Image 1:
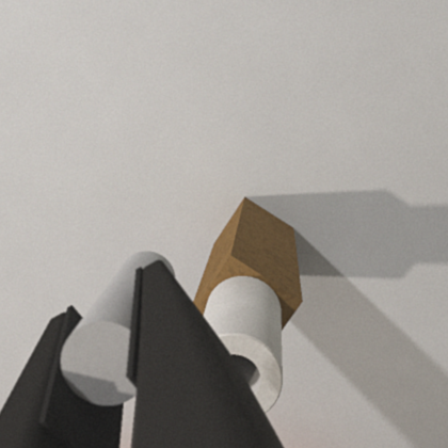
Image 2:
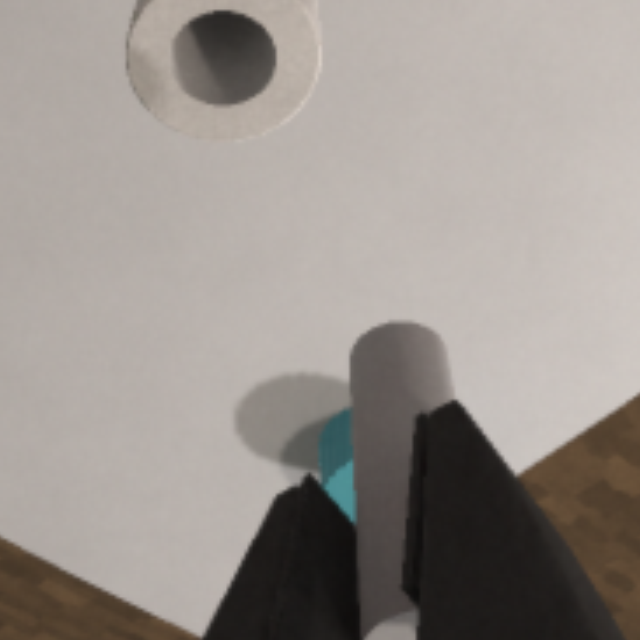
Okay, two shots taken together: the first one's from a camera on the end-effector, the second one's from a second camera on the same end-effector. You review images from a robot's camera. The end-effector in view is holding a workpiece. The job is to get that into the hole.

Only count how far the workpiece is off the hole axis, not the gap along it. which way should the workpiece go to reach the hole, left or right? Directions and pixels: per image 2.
left
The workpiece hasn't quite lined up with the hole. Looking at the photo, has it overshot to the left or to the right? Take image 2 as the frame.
It has overshot to the right.
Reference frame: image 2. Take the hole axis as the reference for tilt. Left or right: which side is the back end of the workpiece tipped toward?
Left
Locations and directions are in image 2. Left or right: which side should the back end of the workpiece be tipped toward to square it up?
Right
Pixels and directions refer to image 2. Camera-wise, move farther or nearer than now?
Nearer
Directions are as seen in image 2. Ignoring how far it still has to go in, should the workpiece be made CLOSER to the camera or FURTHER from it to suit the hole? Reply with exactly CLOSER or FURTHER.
CLOSER
